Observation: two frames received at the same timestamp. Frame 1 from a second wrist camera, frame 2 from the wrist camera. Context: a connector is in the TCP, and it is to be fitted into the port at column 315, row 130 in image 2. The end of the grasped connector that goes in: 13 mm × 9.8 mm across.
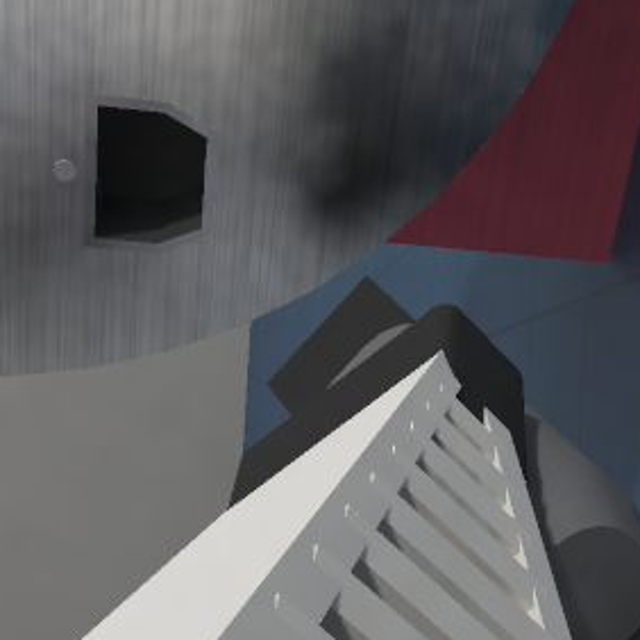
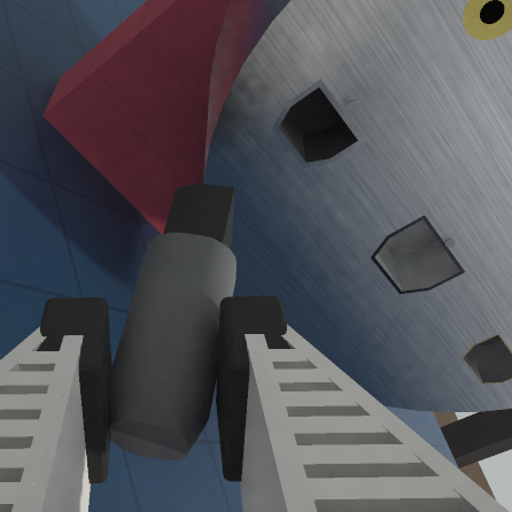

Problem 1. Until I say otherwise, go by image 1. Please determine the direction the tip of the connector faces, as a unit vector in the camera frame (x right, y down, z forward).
[-0.45, -0.42, 0.79]

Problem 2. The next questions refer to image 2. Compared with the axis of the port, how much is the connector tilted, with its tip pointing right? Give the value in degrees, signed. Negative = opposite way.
10

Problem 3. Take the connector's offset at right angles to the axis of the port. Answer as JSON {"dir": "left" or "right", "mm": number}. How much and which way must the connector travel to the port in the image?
{"dir": "right", "mm": 20.2}

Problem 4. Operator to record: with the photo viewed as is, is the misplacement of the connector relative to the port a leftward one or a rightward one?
Leftward

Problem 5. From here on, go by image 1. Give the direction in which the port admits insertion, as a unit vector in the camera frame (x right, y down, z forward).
[-0.18, -0.51, 0.84]

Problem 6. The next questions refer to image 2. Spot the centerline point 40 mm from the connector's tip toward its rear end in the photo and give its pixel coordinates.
(154, 421)

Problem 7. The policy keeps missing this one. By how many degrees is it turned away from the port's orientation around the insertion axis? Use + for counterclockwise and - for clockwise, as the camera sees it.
-40°

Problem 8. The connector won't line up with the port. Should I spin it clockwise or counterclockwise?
Spin it 40° counterclockwise.

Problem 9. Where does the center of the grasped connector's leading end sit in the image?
(205, 210)

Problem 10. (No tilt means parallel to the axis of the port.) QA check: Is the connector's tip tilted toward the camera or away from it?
The tip is tilted 13° toward the camera.

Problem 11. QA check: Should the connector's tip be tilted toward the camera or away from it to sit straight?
The tip should be tilted 13° away from the camera.

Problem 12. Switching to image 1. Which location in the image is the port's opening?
(150, 178)

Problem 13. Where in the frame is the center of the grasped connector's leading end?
(352, 359)

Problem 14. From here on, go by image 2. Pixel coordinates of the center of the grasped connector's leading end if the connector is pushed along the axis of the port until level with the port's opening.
(208, 155)

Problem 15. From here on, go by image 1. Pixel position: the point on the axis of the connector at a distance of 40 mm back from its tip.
(559, 585)

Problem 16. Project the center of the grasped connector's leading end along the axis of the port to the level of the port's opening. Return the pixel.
(337, 273)

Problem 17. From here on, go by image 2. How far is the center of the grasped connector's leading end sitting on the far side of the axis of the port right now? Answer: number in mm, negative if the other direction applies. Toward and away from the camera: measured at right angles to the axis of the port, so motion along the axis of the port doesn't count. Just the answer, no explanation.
3.4

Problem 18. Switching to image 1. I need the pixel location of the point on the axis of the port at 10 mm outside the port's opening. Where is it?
(145, 218)

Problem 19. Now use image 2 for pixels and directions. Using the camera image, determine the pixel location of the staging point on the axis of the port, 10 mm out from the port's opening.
(320, 156)

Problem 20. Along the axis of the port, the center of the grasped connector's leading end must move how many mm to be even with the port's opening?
18.8 mm

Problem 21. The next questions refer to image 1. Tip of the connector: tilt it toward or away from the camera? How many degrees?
Toward, 4°
